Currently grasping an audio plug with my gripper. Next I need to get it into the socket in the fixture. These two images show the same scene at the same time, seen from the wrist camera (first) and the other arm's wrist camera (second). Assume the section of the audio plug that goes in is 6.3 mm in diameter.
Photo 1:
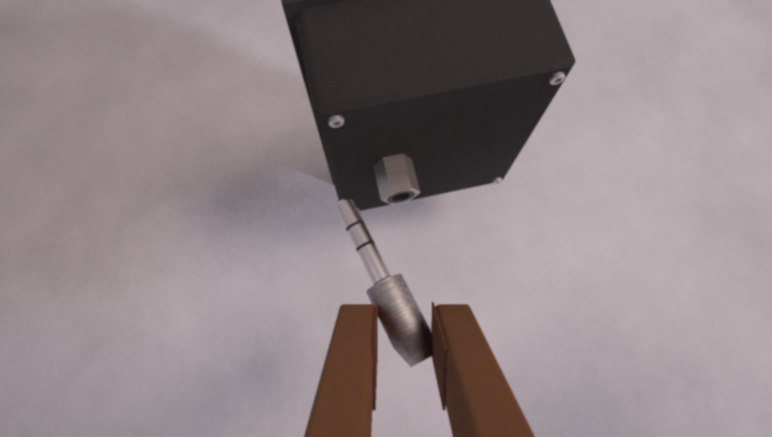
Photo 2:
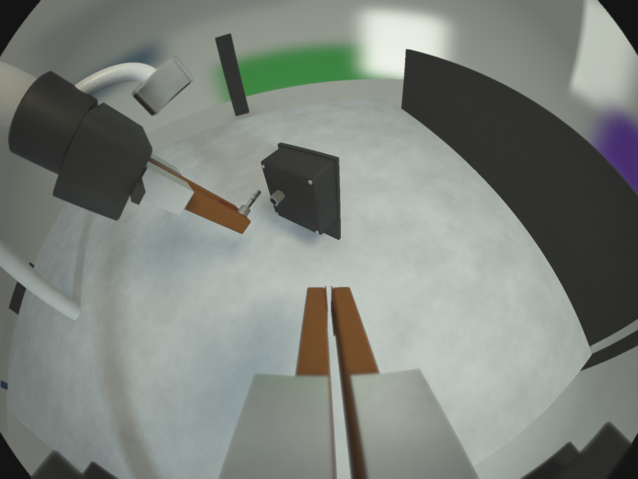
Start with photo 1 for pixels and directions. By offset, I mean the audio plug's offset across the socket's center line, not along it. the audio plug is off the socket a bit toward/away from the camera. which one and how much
toward, 9.5 mm

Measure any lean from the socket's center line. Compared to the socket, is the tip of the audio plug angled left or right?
Left.

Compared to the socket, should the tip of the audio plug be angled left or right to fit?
Right.

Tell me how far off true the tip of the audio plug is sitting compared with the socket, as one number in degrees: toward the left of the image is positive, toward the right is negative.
14°

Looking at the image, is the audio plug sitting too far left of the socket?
Yes
